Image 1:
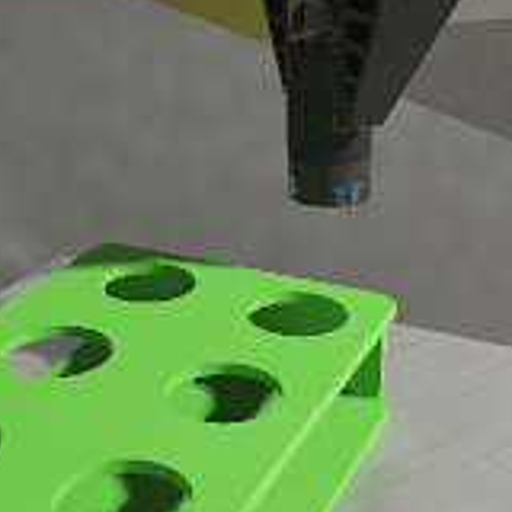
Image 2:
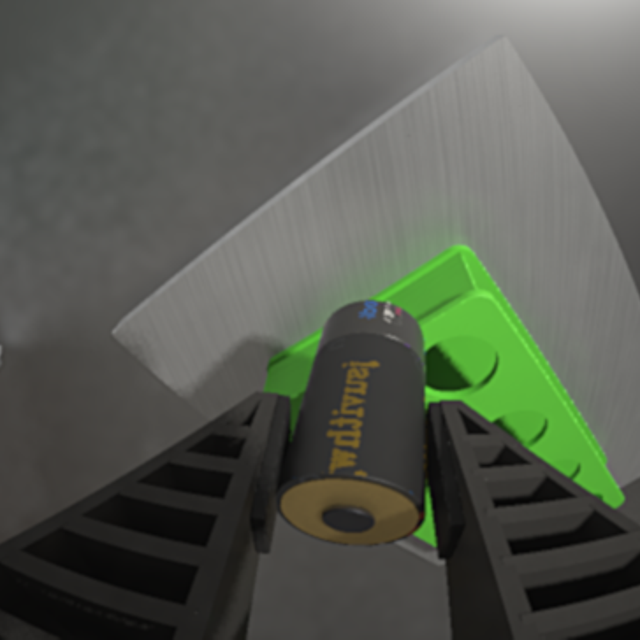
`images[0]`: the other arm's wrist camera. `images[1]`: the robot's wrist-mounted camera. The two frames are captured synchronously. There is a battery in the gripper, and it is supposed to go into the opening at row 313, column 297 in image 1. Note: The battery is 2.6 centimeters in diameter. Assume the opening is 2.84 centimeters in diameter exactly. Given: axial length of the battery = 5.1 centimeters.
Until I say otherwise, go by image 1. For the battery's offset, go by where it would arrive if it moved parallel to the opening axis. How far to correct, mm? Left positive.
8 mm
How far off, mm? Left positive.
-8 mm
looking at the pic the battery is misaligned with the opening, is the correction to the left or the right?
to the left
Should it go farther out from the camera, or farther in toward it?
Farther in toward the camera, 40 mm.
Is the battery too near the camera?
No
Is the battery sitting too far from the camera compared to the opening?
Yes
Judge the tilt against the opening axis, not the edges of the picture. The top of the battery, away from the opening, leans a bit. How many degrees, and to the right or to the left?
2° to the left
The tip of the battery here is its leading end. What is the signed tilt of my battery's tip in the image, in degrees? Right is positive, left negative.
2°
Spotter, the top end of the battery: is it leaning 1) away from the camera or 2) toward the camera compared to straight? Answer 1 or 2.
1
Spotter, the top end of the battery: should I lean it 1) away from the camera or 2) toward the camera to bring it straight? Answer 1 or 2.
2
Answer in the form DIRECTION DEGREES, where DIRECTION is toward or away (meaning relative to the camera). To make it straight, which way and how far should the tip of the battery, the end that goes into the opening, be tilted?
away 5
